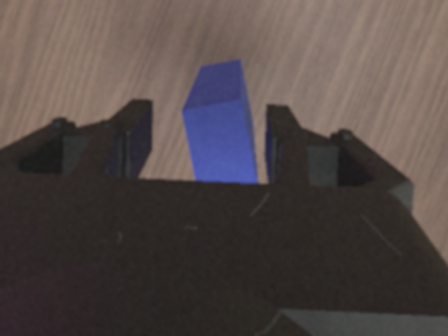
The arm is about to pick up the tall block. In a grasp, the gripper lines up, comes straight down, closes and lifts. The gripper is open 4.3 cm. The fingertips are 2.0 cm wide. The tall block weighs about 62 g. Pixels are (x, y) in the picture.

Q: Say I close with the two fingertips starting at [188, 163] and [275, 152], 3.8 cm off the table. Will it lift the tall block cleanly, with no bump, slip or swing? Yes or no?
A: Yes
